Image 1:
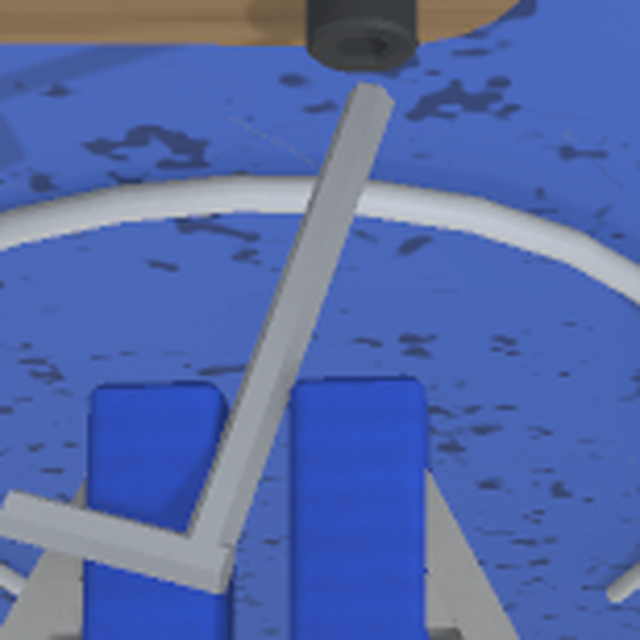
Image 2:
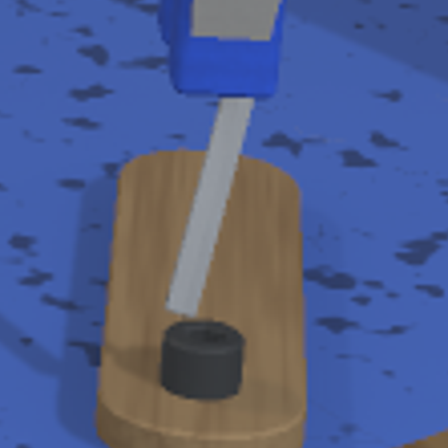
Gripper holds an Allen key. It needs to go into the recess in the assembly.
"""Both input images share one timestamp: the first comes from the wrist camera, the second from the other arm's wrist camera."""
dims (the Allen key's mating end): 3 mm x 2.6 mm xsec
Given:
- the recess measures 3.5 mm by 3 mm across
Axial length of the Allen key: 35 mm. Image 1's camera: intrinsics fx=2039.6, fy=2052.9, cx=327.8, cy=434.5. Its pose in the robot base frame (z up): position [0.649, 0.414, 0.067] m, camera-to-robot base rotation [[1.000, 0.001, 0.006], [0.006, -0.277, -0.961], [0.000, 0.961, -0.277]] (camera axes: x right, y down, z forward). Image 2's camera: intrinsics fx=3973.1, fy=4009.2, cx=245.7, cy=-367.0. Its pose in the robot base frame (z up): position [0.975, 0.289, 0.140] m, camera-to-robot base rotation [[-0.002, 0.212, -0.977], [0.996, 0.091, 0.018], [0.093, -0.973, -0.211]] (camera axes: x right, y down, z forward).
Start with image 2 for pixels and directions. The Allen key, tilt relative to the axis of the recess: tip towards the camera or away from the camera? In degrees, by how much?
18° towards

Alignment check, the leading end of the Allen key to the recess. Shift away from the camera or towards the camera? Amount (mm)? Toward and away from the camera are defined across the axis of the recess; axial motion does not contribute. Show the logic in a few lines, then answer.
Image 2: tip at (179, 313), recess at (204, 333)
Image 1: tip at (372, 94), recess at (362, 50)
Let g be the gap along the axis, d the offset away from image 2's camera, and s the offset to the right in image 2
s ≈ -2.4 mm
In image 2 it looks 1.5 mm out along the axis: 0.93 g + 0.38 d = 1.5
In image 1 it looks 0.7 mm across the axis (right is positive): -1.0 d + 0.05 s = 0.7
Solving: g = 1.9 mm, d = -0.8 mm
Answer: 0.8 mm away

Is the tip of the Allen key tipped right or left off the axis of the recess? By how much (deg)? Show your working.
Tip at (179, 313)
10 mm back along its center line: (210, 199)
If it were straight, that would be at (189, 203)
The difference has a component of 19.9 px right
At about 11.6 px/mm, that's 19.9 / 11.6 = 1.7 mm
Its tail end leans asin(1.7 / 10) = 10° that way, so its tip points left
Answer: 10° left
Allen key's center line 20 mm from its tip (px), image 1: (276, 357)
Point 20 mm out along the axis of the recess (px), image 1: (363, 353)
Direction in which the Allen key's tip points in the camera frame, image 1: [0.30, -0.85, 0.43]
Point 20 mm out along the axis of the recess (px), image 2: (225, 112)
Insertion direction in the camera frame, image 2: [-0.09, 0.97, 0.21]
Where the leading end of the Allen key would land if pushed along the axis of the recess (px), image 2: (177, 334)
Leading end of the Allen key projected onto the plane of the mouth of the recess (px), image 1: (372, 67)
